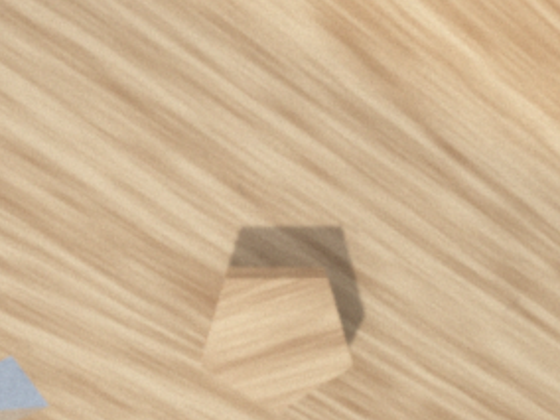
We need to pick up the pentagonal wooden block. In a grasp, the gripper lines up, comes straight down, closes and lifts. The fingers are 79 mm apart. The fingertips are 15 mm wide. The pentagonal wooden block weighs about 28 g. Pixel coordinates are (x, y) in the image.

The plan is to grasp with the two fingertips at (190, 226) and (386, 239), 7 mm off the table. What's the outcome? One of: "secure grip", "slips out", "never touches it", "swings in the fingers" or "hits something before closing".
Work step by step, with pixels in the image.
Way in: clear.
Between the pads: nothing. They close 7 mm to the side of it.
Answer: never touches it
